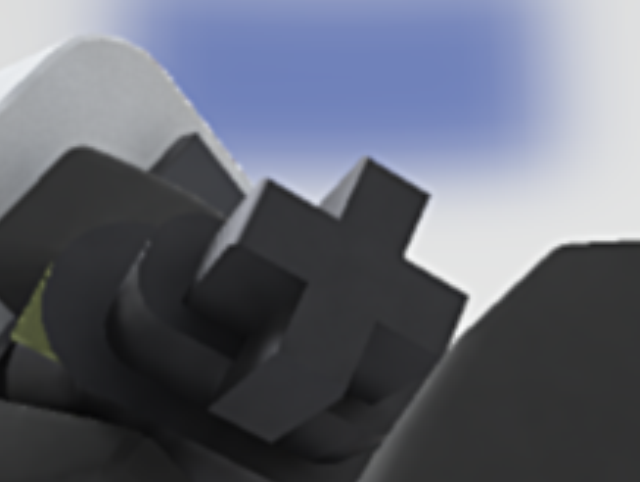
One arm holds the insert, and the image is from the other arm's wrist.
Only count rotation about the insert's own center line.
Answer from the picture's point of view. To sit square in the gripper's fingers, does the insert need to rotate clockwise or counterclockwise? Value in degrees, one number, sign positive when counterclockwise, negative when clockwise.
-11
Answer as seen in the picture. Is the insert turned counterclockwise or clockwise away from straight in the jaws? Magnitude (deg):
Counterclockwise, 11 degrees
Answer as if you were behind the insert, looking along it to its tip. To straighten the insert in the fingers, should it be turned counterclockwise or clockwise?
Counterclockwise
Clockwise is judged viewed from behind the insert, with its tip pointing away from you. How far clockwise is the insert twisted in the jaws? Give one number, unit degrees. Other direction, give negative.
11
